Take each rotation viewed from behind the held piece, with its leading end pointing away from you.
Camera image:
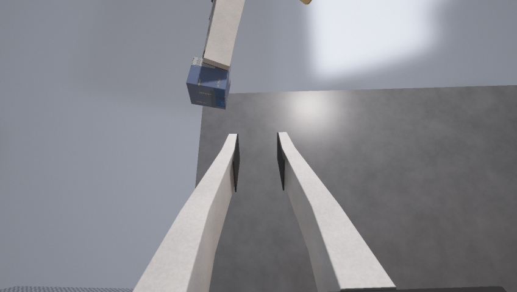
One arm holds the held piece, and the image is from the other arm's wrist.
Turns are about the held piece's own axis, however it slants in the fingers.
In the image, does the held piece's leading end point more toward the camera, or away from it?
Toward

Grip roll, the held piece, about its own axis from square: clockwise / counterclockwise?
Clockwise

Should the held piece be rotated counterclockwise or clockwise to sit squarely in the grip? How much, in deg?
15° counterclockwise
